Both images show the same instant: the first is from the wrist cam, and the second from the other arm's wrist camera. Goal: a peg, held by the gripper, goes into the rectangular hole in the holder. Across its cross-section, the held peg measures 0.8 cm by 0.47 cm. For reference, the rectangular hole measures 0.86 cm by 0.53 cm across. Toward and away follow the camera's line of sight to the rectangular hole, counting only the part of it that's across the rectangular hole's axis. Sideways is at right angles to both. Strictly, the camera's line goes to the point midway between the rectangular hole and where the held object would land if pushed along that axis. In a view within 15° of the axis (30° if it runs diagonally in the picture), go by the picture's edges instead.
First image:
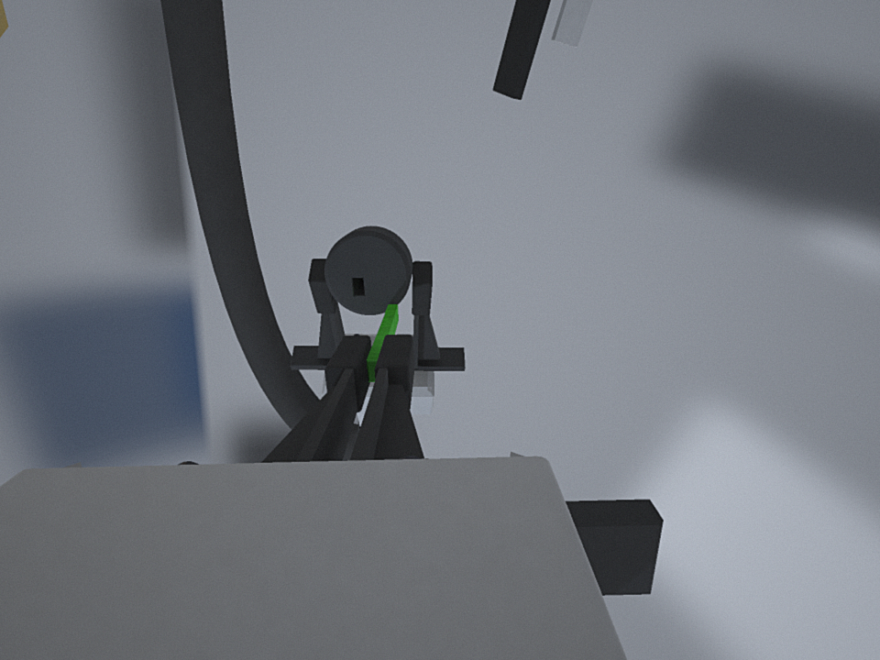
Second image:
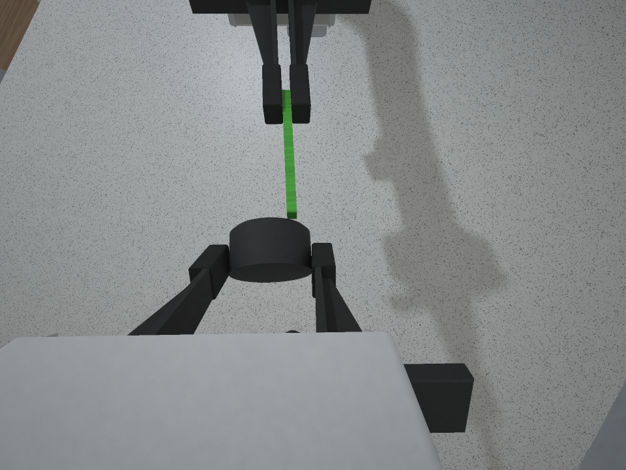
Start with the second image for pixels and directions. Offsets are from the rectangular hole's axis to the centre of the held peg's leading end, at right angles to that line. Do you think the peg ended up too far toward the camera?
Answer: Yes
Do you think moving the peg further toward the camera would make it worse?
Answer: Yes
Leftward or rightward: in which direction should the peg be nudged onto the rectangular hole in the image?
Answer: Leftward
